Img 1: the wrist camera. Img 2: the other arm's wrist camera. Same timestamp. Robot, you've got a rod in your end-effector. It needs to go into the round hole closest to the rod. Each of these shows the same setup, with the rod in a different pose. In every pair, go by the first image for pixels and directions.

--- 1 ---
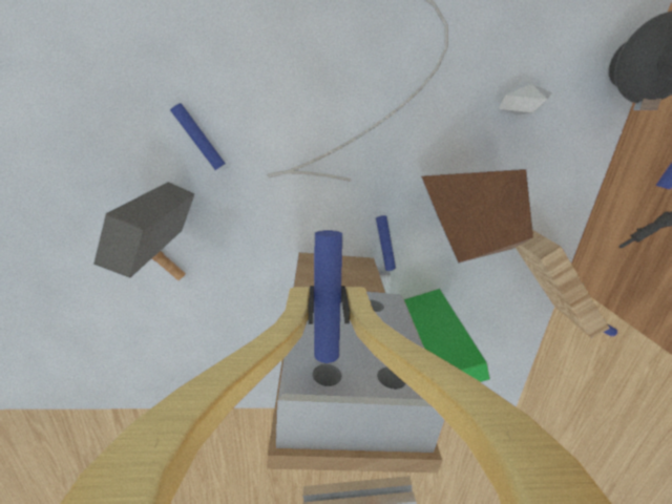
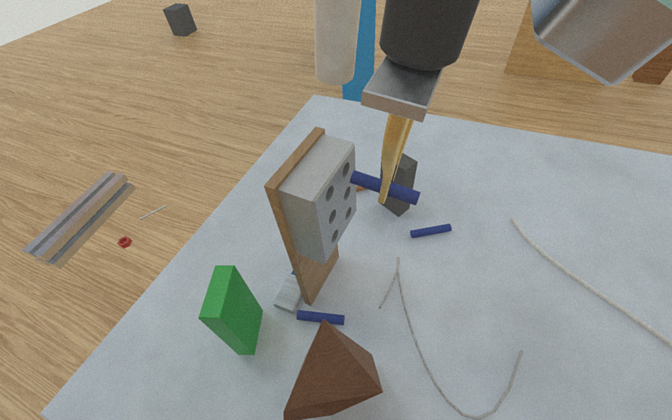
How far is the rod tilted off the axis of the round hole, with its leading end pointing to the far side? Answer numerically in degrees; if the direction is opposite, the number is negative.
-7
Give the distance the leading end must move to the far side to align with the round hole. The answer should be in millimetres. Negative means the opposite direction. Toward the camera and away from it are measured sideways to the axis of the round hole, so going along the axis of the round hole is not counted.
-5.2

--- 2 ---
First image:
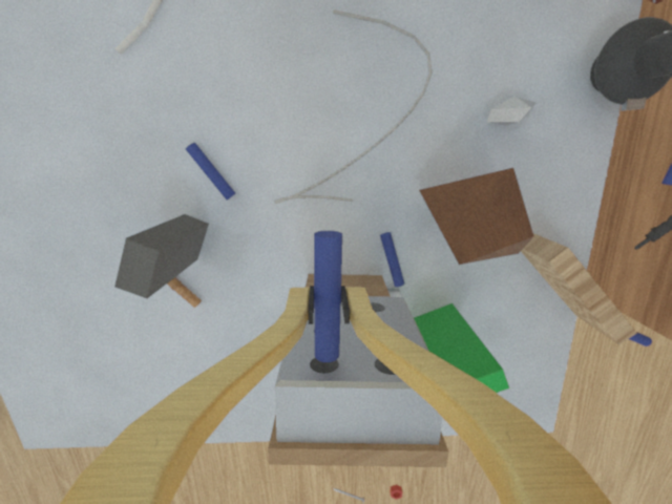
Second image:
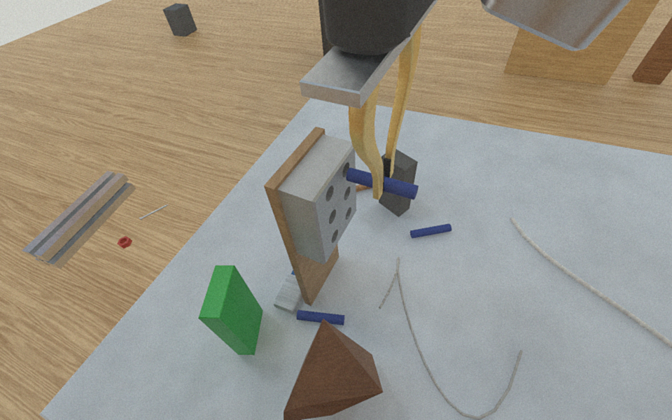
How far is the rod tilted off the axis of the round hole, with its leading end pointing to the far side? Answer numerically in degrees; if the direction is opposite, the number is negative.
2
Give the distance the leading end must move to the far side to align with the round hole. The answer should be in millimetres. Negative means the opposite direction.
-2.4

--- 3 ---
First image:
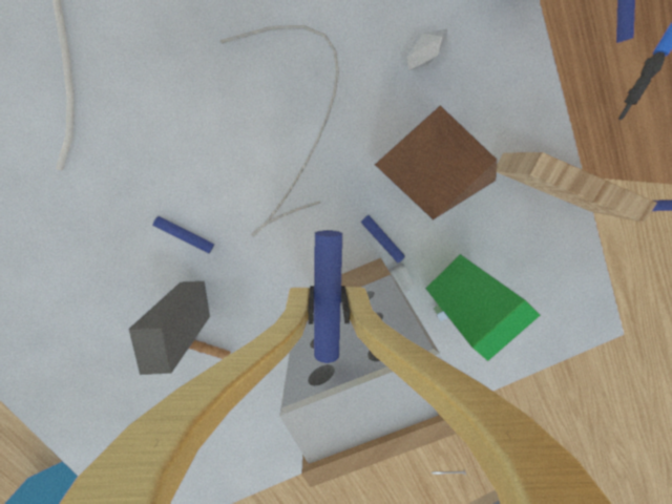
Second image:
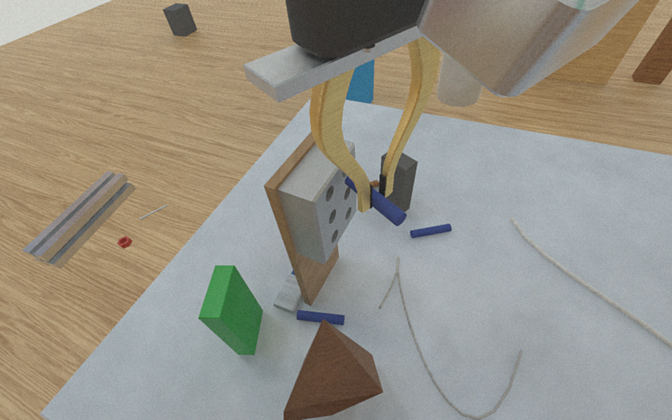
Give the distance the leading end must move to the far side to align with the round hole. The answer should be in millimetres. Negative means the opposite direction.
-1.4

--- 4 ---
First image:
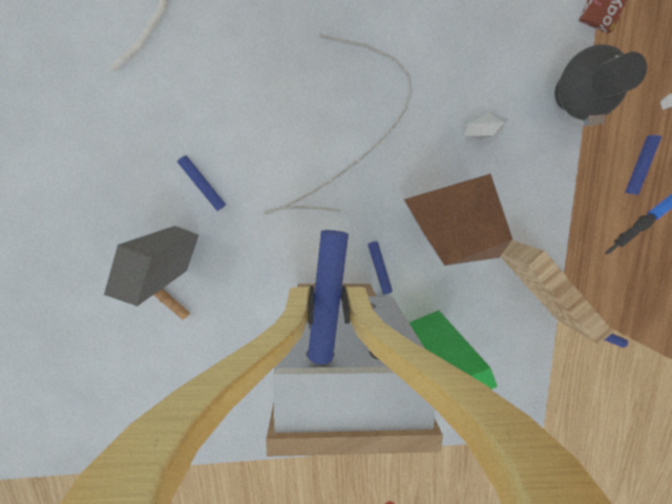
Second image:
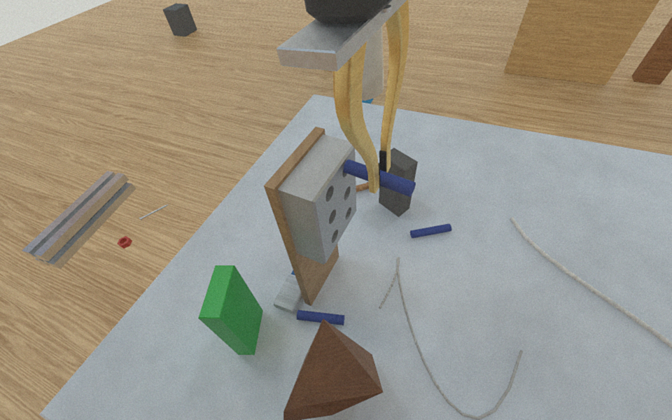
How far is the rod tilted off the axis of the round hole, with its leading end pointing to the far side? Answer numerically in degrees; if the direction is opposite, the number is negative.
1
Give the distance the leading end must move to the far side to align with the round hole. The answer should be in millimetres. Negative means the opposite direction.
3.7

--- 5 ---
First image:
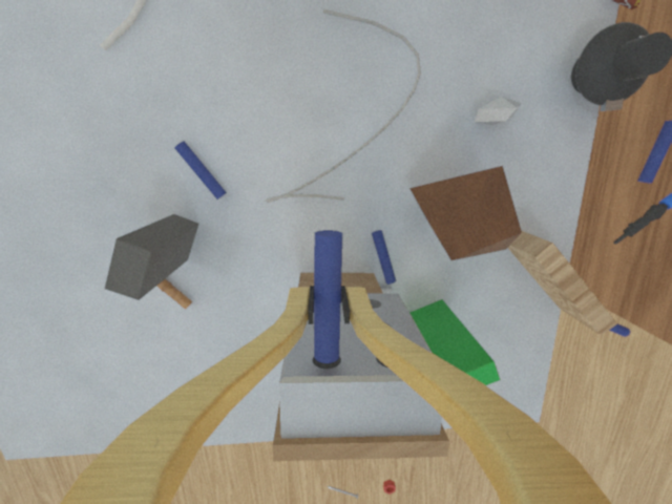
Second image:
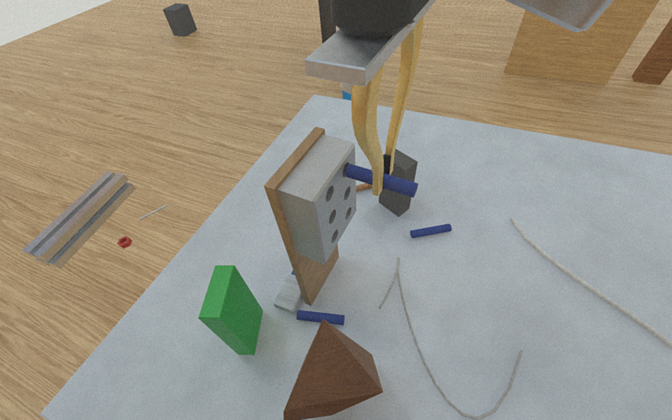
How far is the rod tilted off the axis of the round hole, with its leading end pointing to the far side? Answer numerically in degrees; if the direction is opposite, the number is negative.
0
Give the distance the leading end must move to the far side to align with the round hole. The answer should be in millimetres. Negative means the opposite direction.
0.0
